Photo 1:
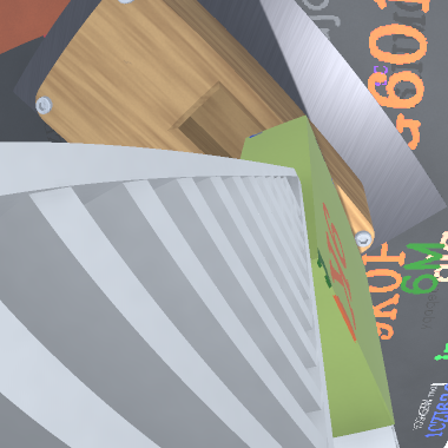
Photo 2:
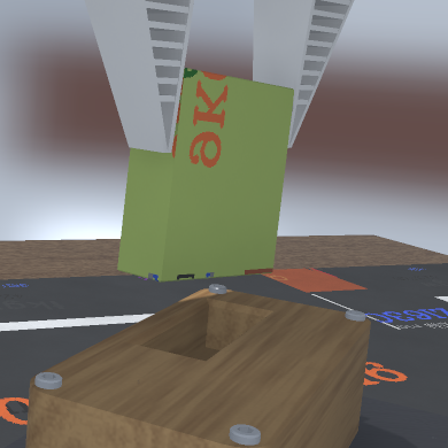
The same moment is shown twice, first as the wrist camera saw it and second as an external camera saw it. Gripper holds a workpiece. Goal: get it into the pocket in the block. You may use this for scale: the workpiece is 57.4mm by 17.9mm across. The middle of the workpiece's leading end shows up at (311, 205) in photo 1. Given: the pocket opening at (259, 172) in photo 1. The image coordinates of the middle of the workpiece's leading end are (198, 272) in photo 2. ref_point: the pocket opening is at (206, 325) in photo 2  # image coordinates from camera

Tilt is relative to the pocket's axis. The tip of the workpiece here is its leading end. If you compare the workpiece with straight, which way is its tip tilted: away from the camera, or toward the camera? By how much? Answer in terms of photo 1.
Toward the camera, 3 degrees
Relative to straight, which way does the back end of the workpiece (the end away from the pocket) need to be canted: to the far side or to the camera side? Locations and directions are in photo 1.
Camera side
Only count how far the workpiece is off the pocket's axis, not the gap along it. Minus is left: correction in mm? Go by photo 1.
-18 mm
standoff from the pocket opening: 12 mm
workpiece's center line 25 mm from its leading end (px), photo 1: (315, 256)
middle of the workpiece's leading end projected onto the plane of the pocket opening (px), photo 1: (311, 188)
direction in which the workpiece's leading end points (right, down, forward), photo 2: [-0.10, 0.99, 0.07]
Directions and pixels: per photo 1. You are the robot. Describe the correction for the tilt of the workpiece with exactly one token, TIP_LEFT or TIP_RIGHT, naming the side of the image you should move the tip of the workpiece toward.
TIP_RIGHT
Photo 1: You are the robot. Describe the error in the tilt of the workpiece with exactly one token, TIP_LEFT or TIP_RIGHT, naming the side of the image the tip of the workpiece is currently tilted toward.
TIP_LEFT
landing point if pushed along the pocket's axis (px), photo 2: (195, 308)
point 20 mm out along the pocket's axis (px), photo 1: (251, 200)
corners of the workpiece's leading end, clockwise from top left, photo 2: (119, 270), (230, 263), (270, 273), (160, 282)
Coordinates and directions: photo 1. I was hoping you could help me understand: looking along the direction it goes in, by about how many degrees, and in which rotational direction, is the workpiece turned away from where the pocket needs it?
18° clockwise
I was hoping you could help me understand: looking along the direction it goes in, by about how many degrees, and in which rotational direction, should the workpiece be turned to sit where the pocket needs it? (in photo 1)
18° counterclockwise
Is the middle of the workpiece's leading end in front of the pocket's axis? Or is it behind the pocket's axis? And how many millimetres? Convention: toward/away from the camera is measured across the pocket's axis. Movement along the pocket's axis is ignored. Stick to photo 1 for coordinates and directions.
4 mm behind
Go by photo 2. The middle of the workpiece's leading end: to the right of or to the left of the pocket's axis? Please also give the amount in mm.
4 mm left
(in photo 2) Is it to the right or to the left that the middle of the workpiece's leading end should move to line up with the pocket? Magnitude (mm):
4 mm right
